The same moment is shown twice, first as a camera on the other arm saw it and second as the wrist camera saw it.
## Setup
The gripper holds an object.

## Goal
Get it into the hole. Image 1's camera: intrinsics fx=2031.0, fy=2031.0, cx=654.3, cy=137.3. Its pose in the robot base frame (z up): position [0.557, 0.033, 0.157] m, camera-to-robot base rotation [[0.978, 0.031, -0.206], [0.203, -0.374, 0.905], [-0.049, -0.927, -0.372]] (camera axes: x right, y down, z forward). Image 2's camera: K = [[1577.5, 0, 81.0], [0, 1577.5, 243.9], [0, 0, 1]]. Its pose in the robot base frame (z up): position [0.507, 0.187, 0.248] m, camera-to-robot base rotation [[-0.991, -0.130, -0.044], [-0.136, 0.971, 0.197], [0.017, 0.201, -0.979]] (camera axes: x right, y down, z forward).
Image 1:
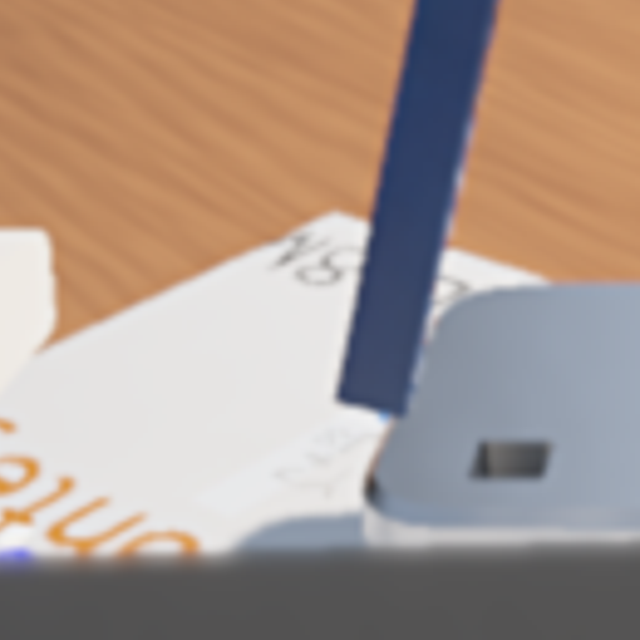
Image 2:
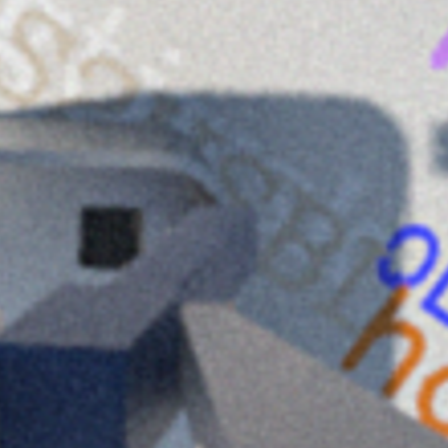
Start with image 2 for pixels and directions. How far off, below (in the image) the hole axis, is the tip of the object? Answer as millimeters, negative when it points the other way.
-2
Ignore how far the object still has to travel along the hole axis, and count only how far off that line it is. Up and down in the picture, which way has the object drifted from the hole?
Up
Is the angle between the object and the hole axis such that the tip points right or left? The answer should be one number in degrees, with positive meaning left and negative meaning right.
-16.3
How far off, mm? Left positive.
-15 mm
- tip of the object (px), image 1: [374, 395]
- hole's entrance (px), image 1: [511, 459]
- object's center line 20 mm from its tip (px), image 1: [407, 241]
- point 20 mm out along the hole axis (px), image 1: [497, 304]
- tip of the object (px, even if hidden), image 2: [226, 238]
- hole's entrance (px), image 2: [111, 238]
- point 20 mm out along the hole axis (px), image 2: [117, 270]
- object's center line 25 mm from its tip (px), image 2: [187, 278]
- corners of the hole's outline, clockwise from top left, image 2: [79, 205], [145, 207], [142, 271], [77, 269]
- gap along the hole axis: 10 mm
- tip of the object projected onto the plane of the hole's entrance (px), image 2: [218, 224]
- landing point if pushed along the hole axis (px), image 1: [382, 469]
